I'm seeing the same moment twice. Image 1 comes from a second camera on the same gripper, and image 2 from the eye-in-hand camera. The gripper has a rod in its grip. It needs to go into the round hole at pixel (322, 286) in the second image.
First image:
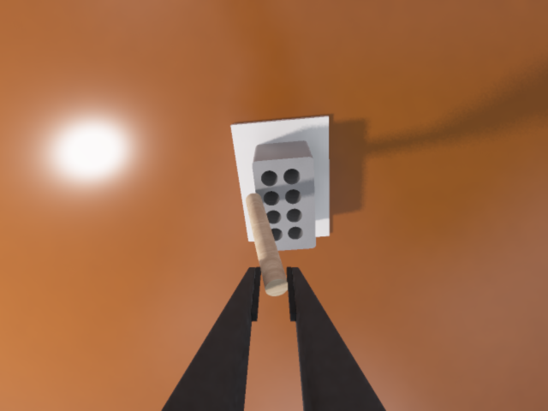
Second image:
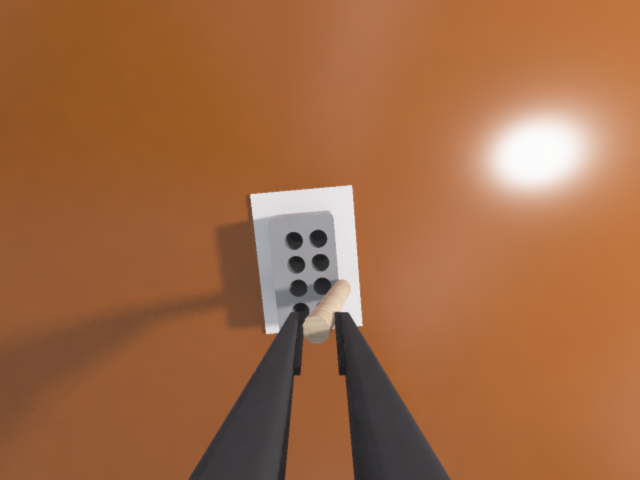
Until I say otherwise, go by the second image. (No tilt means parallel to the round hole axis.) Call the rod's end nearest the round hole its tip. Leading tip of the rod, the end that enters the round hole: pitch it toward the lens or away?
Toward the lens
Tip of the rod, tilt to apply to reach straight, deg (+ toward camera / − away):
6°
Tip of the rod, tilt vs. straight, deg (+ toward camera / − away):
-6°
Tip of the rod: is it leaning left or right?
Right.
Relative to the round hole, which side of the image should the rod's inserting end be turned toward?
Left
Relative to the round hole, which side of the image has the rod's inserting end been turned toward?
Right
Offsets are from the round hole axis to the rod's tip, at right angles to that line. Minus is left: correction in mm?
-12.6 mm
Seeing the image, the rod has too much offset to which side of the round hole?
The right
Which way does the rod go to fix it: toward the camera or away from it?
Toward the camera, 2.1 mm.
